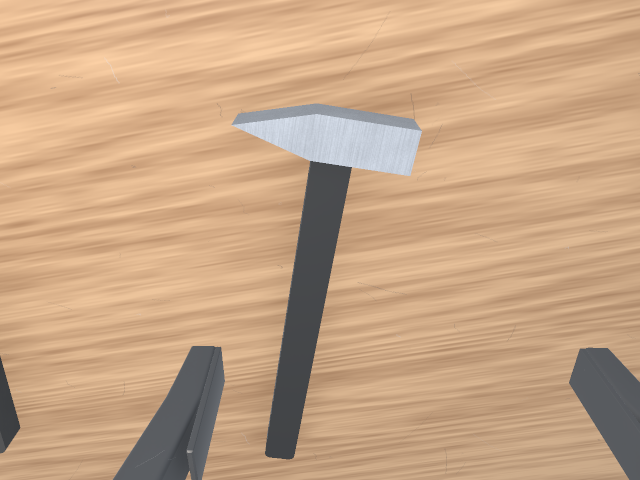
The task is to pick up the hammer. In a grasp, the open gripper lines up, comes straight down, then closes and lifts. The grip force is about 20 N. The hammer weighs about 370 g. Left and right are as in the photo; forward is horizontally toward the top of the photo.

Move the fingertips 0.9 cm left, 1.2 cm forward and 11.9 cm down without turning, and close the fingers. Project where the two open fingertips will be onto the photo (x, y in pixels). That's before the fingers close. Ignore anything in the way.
(244, 182) and (452, 183)

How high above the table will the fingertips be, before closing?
3.0 cm

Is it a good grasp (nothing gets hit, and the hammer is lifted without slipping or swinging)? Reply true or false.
false
